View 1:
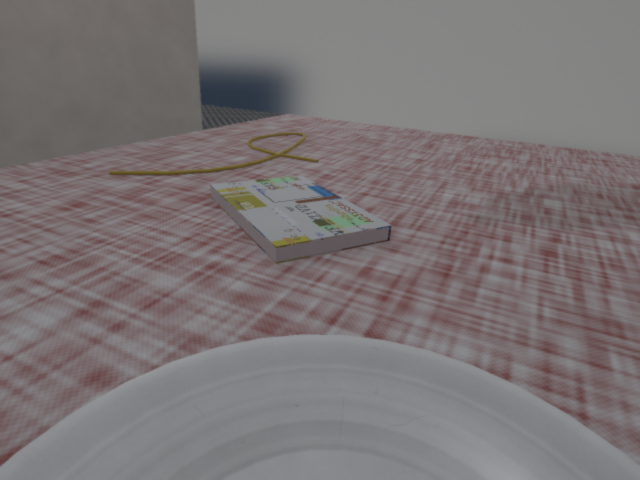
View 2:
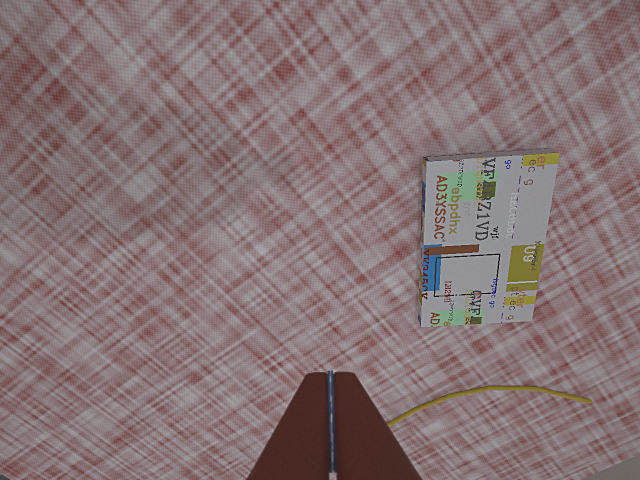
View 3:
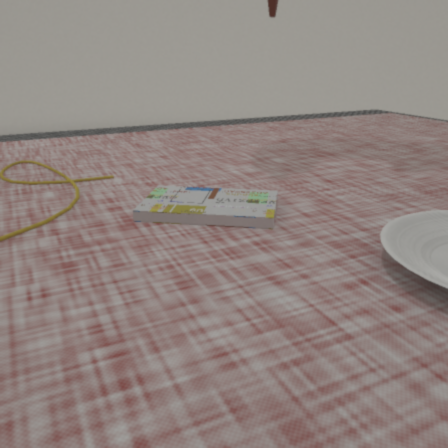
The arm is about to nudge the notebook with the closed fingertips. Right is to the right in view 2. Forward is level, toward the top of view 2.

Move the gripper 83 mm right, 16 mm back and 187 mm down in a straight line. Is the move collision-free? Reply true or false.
false
